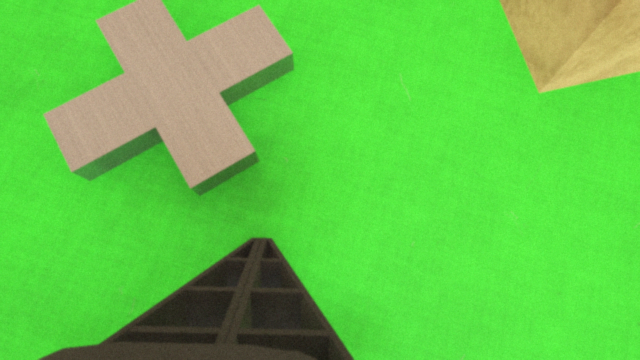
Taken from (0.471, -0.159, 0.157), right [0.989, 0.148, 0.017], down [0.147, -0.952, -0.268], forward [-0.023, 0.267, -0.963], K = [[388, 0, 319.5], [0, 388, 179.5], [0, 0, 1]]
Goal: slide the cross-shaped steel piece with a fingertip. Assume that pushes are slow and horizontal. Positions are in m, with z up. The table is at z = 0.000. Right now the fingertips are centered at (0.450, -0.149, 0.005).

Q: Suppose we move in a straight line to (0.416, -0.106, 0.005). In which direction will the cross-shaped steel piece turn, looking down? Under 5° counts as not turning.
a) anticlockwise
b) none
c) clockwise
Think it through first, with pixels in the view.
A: The push goes from (262, 254) to (202, 137).
In the view, it goes mostly up.
The center of mass is at (177, 90).
The push's line passes through the center of mass.
Pushing up, through the center of mass, slides it with almost no turn.
Answer: b

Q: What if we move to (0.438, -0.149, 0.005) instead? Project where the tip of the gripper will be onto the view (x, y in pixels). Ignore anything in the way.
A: (230, 249)
